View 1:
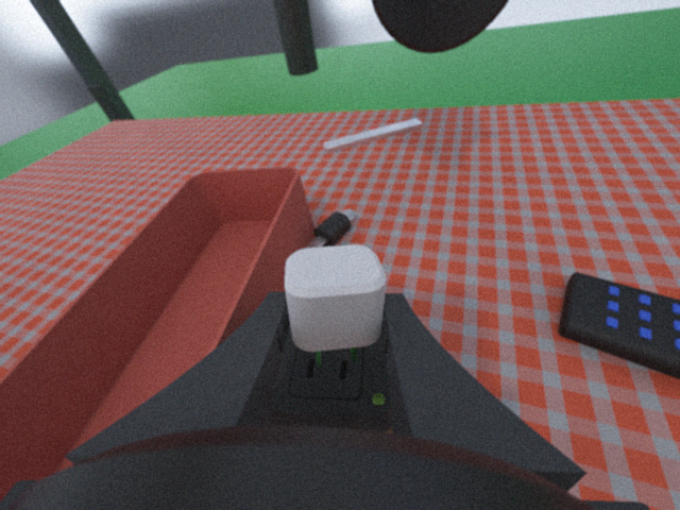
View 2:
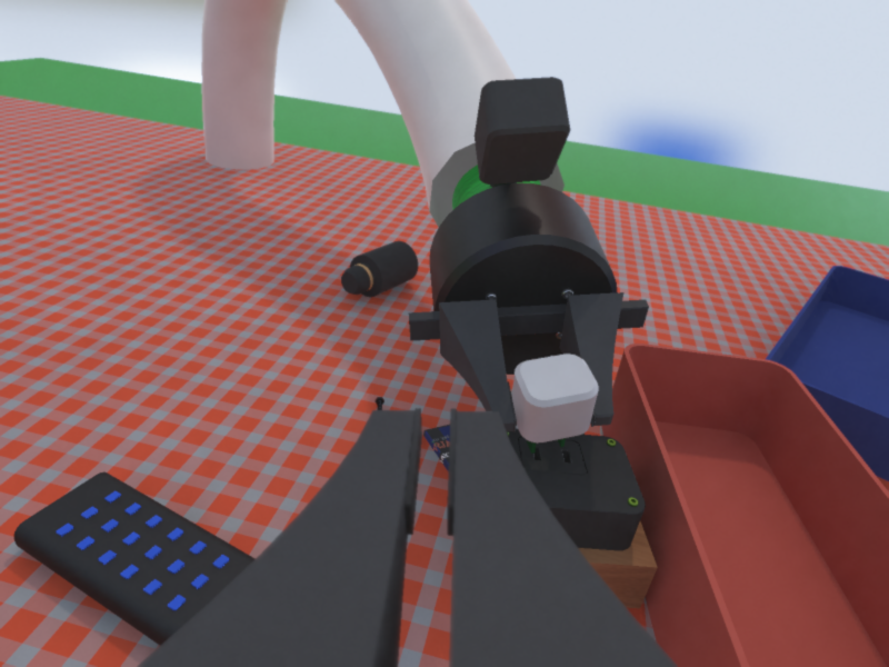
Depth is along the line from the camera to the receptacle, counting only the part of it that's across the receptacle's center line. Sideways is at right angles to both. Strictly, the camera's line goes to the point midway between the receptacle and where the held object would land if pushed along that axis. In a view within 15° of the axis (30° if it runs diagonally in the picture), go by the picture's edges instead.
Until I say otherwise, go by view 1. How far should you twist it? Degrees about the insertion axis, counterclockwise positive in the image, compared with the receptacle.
-13
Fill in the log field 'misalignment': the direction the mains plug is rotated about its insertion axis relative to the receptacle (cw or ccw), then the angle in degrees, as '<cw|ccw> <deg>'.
ccw 13
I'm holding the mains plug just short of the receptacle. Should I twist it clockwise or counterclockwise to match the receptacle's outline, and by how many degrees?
Clockwise, 13 degrees.
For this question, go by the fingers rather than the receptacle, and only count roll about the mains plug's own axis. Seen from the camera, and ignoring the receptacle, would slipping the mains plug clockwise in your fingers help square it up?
Yes
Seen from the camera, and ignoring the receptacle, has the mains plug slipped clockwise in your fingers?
No
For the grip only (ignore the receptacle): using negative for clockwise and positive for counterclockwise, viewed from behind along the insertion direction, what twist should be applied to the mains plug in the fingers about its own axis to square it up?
-9°
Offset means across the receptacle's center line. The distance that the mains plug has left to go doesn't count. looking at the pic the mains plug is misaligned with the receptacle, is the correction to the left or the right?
to the left
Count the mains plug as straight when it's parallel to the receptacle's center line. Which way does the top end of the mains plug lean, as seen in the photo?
Right
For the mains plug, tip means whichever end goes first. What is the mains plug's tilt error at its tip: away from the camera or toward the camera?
The tip is off by 9° toward the camera.
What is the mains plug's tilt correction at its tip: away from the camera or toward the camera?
The tip needs 9° away from the camera.
